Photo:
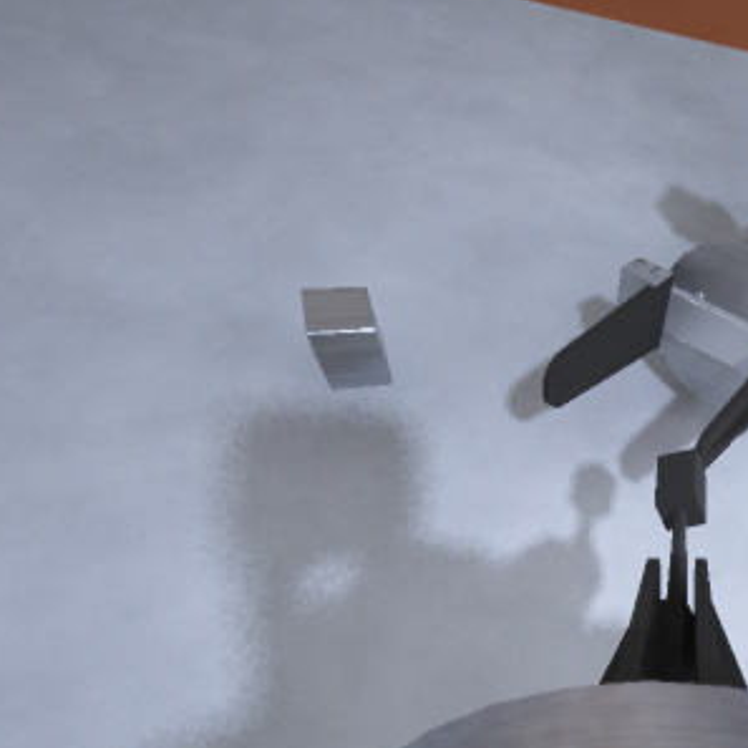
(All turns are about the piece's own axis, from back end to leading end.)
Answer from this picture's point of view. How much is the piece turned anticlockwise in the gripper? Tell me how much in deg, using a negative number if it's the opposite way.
+16
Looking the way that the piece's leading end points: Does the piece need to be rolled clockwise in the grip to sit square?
Yes
